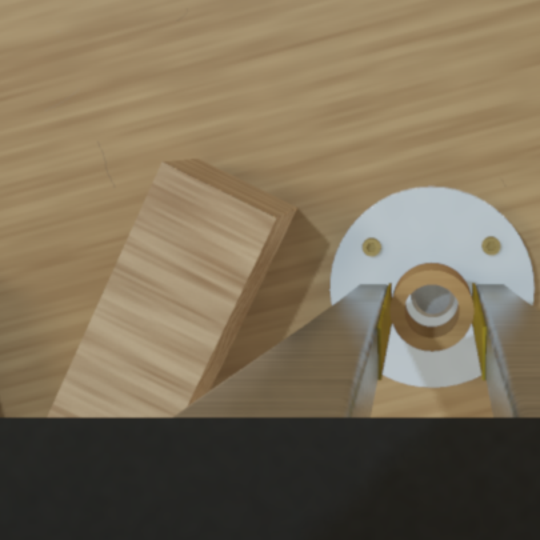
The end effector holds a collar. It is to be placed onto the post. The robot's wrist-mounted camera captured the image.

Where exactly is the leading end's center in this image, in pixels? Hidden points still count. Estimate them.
x=431, y=301
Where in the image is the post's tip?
x=432, y=296
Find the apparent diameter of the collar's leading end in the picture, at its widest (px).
79 px
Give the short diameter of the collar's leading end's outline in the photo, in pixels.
77 px
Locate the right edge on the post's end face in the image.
x=450, y=297
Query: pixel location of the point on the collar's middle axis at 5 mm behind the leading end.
x=431, y=306
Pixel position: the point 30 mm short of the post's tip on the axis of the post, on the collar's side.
x=430, y=331
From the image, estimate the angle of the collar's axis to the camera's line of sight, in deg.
15.1 degrees
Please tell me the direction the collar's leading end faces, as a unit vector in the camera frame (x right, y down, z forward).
[0.00, -0.14, 0.99]
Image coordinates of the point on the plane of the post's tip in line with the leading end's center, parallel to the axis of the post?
x=432, y=299
